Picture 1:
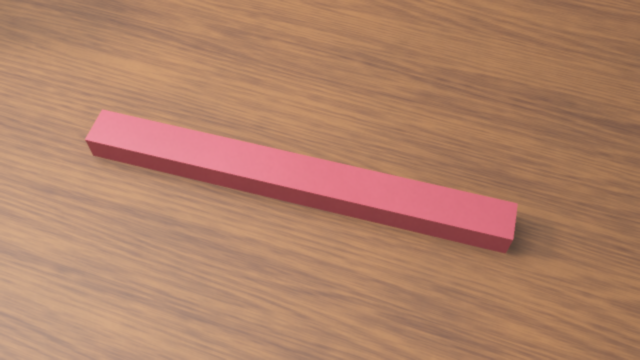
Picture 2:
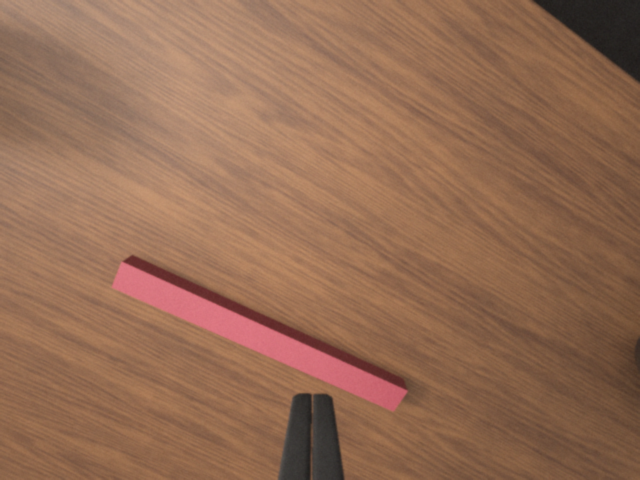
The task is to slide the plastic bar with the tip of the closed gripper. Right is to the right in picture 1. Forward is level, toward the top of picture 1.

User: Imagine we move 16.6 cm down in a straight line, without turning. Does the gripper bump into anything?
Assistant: No
